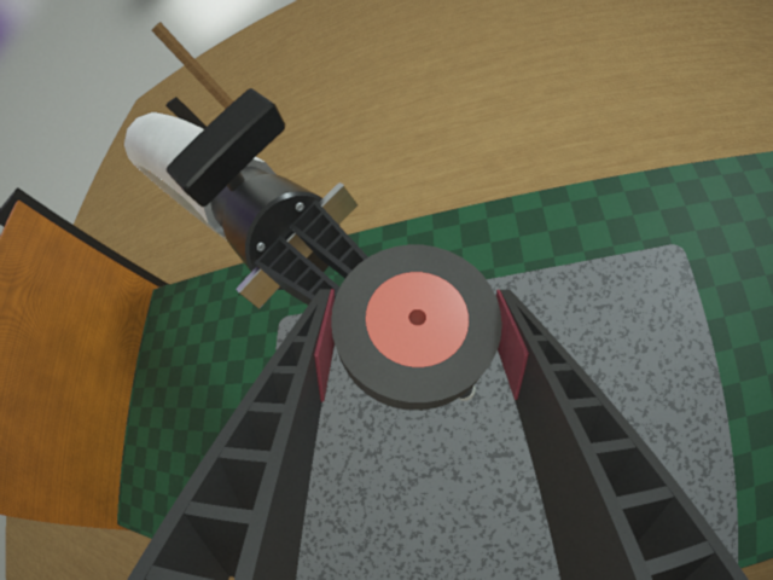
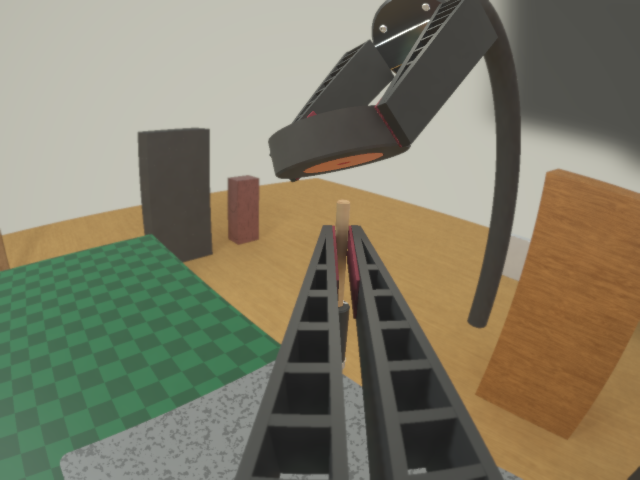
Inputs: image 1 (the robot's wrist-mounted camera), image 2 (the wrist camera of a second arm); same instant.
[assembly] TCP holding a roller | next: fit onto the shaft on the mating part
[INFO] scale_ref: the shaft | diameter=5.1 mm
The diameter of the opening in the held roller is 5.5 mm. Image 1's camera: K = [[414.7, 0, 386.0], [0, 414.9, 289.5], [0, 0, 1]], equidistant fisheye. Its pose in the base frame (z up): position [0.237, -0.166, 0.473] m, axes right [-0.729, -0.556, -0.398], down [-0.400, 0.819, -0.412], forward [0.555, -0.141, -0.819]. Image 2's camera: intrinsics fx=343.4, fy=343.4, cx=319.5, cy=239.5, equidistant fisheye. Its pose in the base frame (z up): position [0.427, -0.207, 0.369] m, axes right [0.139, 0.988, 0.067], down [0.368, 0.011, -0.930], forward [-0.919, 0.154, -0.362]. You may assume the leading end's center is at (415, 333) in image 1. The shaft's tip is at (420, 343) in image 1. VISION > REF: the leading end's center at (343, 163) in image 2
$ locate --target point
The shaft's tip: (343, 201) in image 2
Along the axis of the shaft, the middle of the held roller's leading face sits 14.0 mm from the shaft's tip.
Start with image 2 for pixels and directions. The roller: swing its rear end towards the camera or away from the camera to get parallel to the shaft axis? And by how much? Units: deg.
Towards, 15°

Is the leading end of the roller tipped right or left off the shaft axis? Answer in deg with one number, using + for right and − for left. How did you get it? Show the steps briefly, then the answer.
Leading end at (343, 163)
10 mm back along its center line: (337, 138)
If it were straight, that would be at (345, 137)
The difference has a component of 7.1 px left
At about 2.66 px/mm, that's 7.1 / 2.66 = 2.7 mm
Its rear end leans asin(2.7 / 10) = 16° that way, so its leading end points right
Answer: 16

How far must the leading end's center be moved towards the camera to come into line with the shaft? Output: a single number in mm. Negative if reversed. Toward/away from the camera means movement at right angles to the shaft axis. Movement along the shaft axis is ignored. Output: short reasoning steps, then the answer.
Image 2: leading end at (343, 163), shaft at (343, 201)
Image 1: leading end at (415, 333), shaft at (420, 343)
Let g be the gap along the axis, d the offset away from image 2's camera, and s the offset to the right in image 2
s ≈ -0.7 mm
In image 2 it looks 14.3 mm out along the axis: 0.97 g + 0.24 d = 14.3
In image 1 it looks 3.6 mm out along the axis: 0.44 g - 0.9 d - 0.03 s = 3.6
Solving: g = 14.0 mm, d = 2.9 mm
Answer: 2.9
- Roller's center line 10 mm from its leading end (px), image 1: (416, 322)
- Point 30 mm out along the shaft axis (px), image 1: (391, 311)
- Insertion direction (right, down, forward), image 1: [0.37, 0.43, 0.82]
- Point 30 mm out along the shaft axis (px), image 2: (347, 121)
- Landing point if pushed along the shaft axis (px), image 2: (341, 199)
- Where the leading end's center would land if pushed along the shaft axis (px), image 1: (427, 346)
